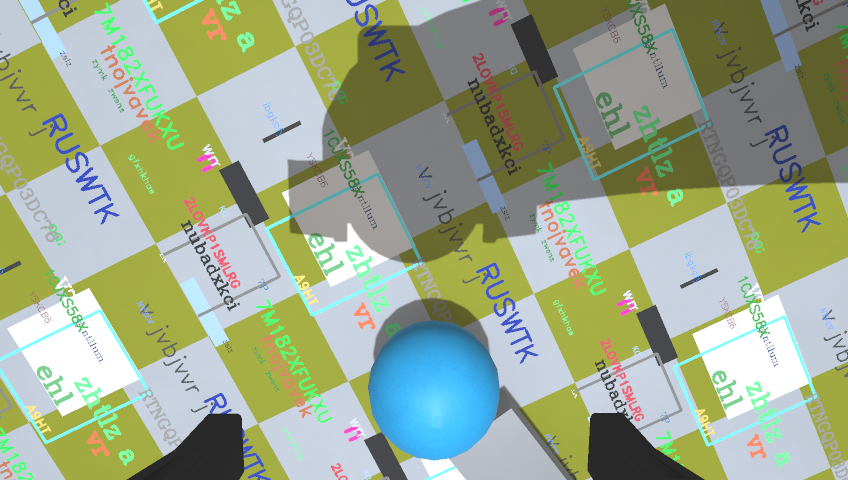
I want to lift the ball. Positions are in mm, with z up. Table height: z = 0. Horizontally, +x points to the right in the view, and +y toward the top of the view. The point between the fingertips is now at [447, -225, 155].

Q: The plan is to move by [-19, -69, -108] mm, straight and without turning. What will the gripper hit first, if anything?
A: The ball

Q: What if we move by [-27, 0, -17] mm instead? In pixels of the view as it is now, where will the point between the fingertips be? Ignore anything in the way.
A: [295, 398]

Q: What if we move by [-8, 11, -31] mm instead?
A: [384, 332]

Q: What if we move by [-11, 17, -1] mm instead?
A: [359, 351]

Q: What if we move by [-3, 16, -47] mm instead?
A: [408, 296]

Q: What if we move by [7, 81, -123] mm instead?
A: [433, 113]
